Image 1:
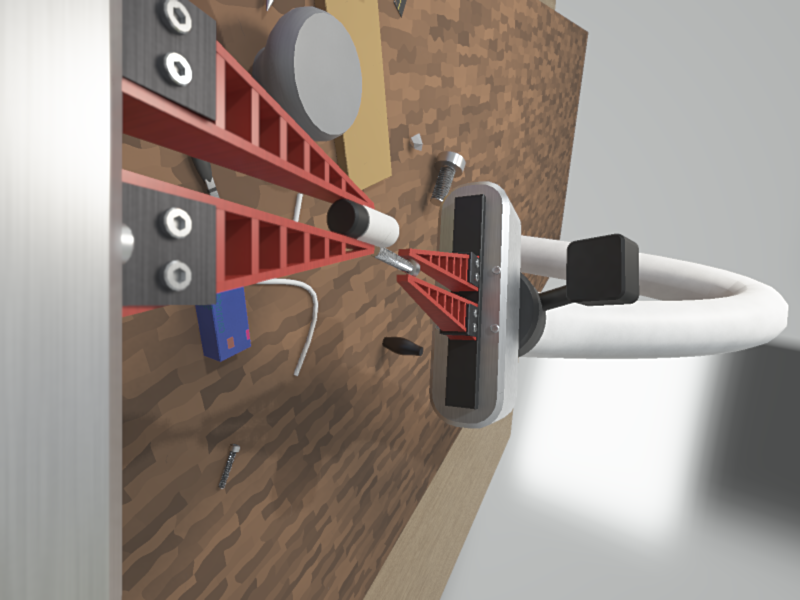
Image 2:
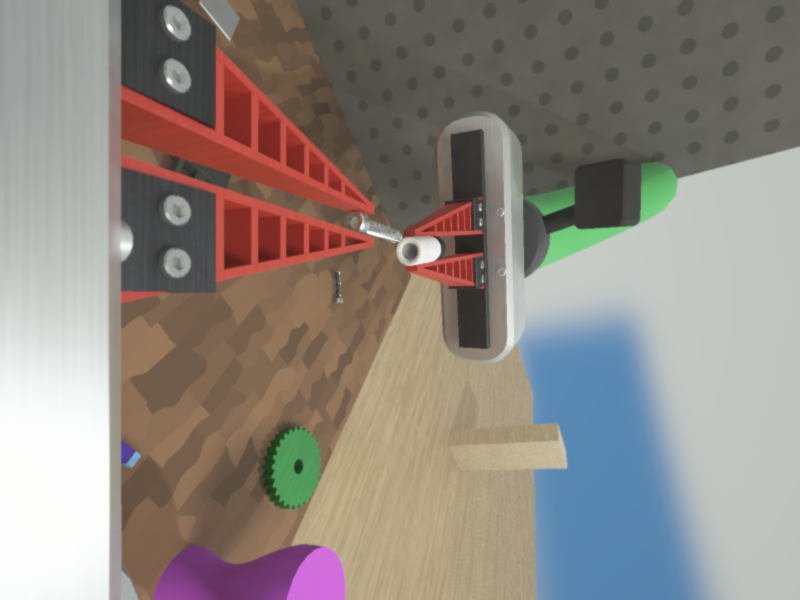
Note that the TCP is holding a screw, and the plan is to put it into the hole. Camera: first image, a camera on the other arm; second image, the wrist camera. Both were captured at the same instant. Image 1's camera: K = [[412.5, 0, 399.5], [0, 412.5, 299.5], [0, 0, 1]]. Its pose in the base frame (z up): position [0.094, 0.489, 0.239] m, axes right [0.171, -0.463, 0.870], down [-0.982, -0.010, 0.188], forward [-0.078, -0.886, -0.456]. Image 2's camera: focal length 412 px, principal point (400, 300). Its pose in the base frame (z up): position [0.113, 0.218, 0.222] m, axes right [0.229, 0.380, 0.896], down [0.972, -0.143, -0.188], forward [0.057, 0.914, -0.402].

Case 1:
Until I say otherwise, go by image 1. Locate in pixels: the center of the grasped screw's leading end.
(374, 249)
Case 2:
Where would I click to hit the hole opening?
(385, 231)
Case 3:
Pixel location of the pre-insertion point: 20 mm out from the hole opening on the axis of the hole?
(408, 239)
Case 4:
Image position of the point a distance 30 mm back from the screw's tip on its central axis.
(409, 268)
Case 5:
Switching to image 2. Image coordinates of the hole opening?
(408, 251)
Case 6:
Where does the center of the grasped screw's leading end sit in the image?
(396, 236)
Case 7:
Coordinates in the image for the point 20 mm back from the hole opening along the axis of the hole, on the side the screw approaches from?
(384, 254)
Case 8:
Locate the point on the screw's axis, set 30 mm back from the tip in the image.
(356, 223)
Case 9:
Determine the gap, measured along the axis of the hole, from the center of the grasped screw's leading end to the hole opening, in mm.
0.5 mm
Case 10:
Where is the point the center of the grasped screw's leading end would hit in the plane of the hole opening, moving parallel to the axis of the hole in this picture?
(397, 236)
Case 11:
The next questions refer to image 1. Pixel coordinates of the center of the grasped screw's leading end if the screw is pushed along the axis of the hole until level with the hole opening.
(373, 249)
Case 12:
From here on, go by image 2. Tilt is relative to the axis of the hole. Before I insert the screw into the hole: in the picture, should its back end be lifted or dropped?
Dropped
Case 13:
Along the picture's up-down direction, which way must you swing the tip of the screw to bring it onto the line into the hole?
Upward
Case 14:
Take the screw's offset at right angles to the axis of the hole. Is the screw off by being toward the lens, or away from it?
Away from the lens, 4.3 mm.
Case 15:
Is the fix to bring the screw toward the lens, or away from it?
Toward the lens, 4.3 mm.
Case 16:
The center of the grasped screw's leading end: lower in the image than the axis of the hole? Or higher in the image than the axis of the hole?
Higher
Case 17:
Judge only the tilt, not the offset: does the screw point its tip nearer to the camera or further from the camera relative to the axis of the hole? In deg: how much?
Further, 1.4 degrees
